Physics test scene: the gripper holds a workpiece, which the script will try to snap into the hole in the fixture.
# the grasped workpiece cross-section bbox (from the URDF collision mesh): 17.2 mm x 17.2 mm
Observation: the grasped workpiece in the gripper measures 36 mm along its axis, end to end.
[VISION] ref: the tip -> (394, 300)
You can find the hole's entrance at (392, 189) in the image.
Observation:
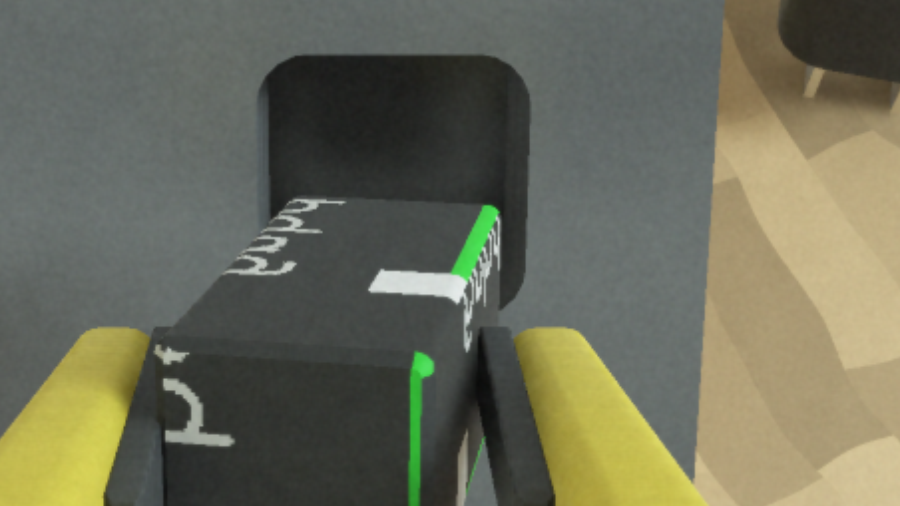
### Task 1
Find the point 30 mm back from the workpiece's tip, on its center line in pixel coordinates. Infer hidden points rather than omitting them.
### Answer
(313, 443)
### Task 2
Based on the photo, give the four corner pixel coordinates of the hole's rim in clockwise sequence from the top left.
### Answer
(255, 54), (532, 54), (523, 318), (258, 317)
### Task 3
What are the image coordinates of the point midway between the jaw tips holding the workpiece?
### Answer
(332, 362)
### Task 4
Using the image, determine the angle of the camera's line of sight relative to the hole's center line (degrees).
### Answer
14 deg
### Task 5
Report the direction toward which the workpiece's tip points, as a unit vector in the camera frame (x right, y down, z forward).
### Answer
[0.20, -0.27, 0.94]
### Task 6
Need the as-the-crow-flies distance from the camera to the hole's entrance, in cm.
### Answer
14.8 cm
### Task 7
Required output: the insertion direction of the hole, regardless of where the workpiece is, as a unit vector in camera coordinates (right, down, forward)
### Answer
[0.01, -0.27, 0.96]
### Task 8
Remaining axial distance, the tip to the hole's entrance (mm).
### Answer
Hard to tell from nearly end-on: roughly 9 to 25 mm. A look from the side would settle it.
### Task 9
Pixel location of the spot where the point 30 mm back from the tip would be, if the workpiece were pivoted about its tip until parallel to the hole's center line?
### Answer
(405, 444)
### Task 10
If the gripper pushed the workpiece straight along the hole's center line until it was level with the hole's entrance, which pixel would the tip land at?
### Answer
(389, 244)
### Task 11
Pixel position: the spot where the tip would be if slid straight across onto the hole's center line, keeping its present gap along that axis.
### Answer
(397, 239)
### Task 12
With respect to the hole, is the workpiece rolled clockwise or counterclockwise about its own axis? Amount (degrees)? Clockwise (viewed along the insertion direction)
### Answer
0 deg
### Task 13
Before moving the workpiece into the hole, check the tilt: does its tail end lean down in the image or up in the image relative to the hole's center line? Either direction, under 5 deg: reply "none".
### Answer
none
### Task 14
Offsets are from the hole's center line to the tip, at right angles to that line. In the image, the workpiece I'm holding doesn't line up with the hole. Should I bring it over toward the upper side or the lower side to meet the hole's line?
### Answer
upper
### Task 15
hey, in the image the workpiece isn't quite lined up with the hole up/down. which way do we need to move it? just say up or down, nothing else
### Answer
up
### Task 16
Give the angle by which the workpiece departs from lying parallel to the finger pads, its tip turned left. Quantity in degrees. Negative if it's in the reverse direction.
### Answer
-12
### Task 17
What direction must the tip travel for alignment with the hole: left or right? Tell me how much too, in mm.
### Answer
right, 0.2 mm
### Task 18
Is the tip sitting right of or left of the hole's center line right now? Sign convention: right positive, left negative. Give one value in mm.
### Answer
-0.2
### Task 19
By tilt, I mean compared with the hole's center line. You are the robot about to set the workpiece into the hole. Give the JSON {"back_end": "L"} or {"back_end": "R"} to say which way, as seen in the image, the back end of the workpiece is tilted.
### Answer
{"back_end": "L"}
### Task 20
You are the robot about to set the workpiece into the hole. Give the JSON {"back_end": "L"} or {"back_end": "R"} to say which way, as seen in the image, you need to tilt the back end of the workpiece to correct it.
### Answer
{"back_end": "R"}
